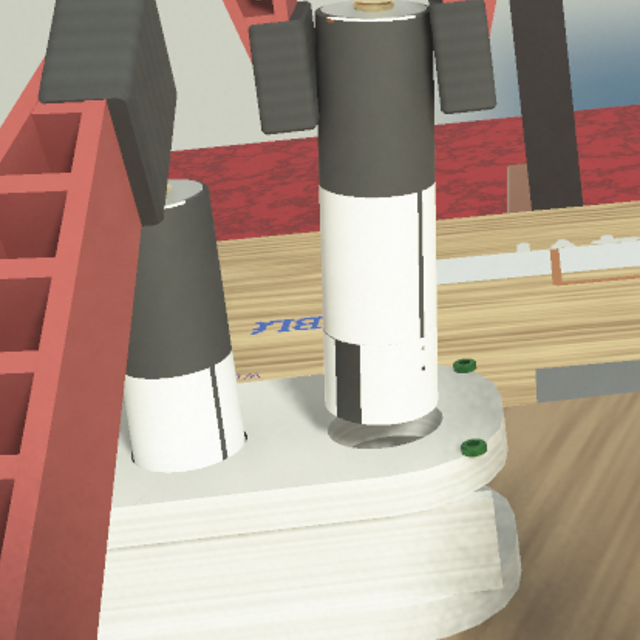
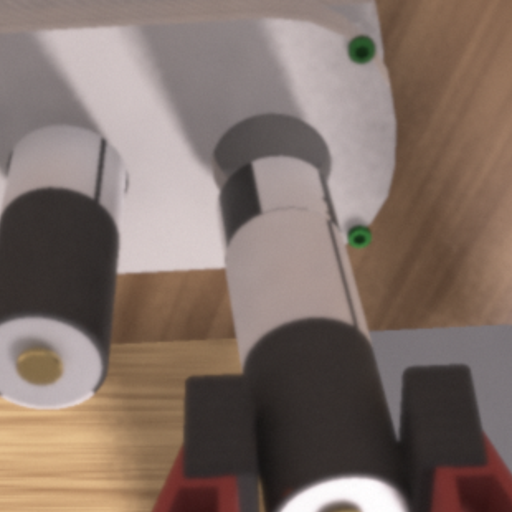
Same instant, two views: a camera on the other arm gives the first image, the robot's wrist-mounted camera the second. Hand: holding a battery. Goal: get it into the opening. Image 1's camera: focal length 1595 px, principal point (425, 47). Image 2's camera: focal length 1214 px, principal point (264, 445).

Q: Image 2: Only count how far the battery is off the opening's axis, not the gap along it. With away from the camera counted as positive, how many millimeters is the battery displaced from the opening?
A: 3.5 mm

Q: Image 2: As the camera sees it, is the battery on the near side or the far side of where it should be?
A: the far side

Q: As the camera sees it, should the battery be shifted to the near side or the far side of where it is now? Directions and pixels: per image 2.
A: the near side

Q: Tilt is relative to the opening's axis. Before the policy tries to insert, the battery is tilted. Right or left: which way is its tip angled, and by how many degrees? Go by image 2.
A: Left, 6 degrees
